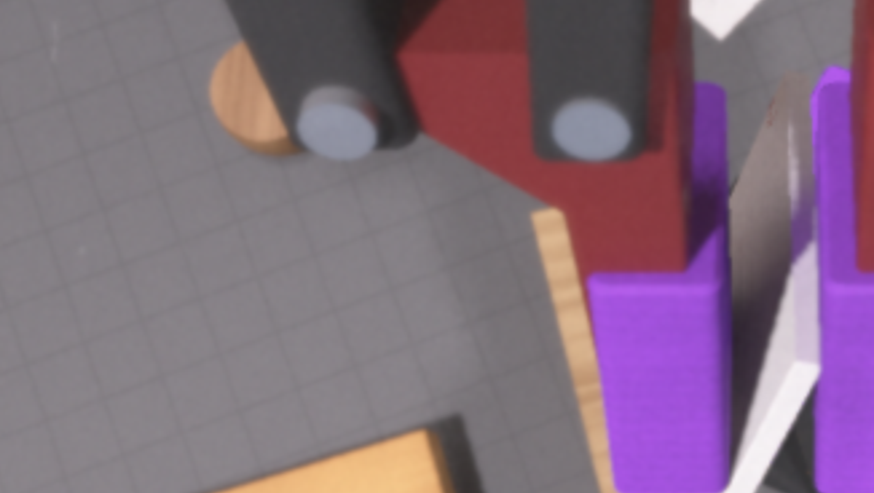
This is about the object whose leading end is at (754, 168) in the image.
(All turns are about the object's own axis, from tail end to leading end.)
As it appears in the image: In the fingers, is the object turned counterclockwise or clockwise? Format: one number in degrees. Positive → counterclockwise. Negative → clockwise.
-18
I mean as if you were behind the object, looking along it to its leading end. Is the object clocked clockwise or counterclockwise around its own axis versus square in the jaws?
Clockwise
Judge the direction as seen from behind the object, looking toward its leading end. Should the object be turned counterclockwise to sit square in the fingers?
Yes
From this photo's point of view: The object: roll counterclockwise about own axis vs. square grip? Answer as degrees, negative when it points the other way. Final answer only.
-18
